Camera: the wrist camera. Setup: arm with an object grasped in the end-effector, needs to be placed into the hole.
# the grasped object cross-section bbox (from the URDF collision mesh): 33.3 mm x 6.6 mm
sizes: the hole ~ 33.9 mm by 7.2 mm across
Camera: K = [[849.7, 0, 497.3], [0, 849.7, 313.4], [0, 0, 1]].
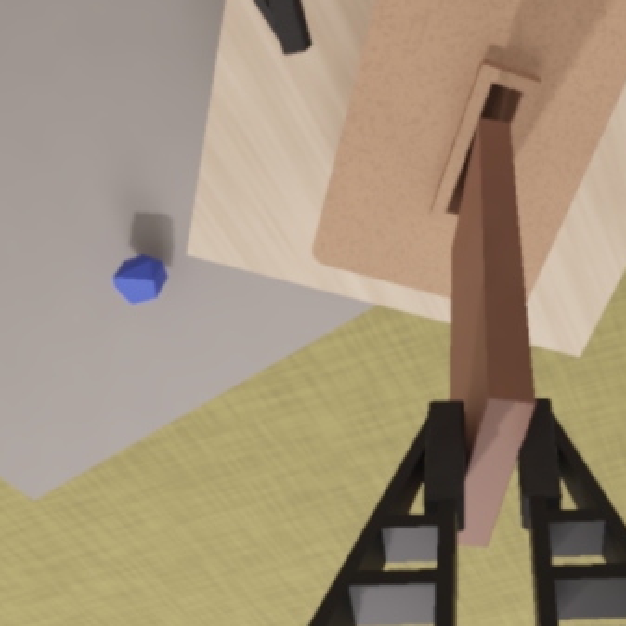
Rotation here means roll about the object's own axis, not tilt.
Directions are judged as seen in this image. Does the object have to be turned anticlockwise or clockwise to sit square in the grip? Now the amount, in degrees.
Anticlockwise, 13°
